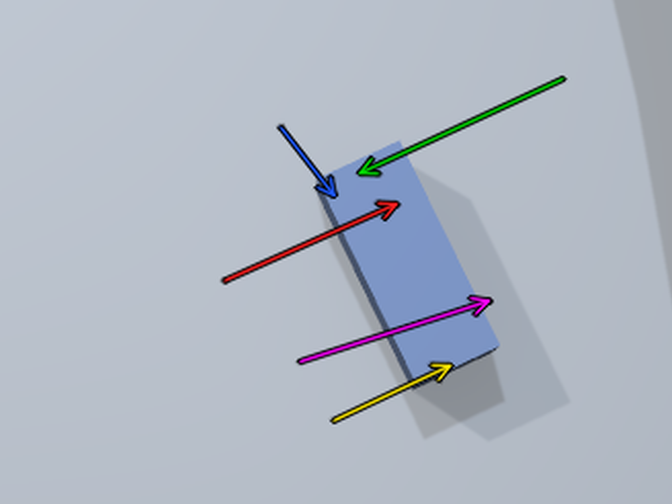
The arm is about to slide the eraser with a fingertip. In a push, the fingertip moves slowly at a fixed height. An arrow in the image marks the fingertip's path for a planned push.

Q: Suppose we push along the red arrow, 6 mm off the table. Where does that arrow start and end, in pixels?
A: From [224, 280] to [396, 204]

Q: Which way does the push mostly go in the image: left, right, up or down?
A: right

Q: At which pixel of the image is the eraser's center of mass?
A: [406, 267]

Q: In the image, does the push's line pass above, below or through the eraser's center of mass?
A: Above it

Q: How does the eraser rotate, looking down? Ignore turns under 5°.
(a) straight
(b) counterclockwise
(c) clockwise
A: c
